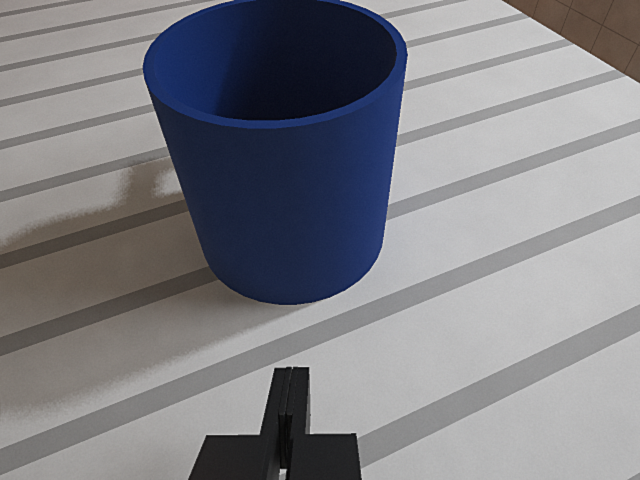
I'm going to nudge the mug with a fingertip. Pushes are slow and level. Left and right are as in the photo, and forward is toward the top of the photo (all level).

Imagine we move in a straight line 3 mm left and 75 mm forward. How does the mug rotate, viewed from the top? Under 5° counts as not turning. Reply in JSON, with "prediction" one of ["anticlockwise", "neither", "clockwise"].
{"prediction": "neither"}

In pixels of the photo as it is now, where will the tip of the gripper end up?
(291, 205)

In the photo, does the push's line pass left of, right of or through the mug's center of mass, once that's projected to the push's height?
Through it

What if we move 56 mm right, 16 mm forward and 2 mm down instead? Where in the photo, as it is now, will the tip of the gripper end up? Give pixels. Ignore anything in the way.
(472, 342)

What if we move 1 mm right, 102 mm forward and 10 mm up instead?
(303, 142)

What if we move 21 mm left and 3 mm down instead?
(224, 394)

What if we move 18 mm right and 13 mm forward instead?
(352, 350)

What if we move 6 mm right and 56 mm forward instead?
(316, 243)

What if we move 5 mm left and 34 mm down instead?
(285, 428)
